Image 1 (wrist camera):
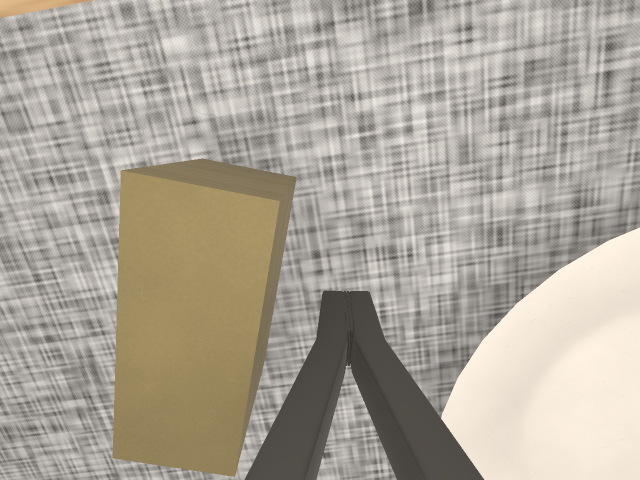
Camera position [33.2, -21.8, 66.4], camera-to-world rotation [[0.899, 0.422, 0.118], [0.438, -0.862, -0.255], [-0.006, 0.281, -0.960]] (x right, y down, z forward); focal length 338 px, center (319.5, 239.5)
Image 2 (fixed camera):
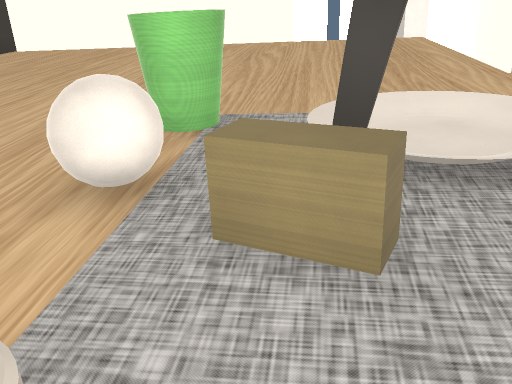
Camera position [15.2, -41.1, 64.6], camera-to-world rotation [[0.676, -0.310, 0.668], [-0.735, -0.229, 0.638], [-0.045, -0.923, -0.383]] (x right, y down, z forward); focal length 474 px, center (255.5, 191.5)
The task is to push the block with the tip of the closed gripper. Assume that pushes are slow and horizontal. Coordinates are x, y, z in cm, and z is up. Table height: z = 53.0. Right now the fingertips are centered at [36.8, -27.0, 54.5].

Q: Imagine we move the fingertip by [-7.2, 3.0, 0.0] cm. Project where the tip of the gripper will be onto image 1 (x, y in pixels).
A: [198, 154]

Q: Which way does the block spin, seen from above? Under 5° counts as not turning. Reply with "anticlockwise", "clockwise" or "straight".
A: anticlockwise

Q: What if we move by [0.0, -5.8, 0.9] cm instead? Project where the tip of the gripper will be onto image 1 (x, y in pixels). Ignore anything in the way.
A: [281, 433]
